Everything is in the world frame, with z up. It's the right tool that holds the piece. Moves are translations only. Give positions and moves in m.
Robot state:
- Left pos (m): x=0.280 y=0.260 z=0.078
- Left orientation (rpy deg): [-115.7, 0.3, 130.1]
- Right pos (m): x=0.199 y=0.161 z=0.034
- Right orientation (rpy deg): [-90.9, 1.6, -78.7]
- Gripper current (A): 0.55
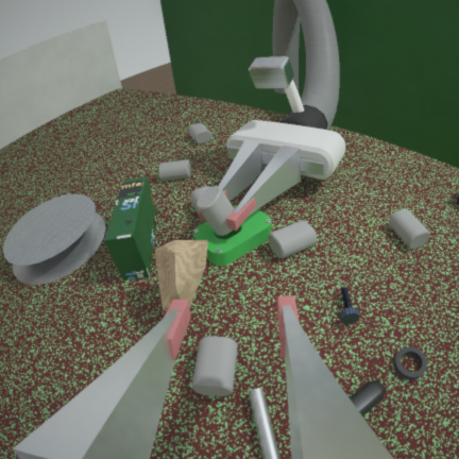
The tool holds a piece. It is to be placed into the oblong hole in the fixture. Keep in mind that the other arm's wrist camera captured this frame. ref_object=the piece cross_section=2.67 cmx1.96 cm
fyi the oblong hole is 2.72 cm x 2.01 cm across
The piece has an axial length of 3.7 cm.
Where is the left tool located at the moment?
x=0.280 y=0.260 z=0.078
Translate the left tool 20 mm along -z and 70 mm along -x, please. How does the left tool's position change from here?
x=-0.070 y=0.000 z=-0.020
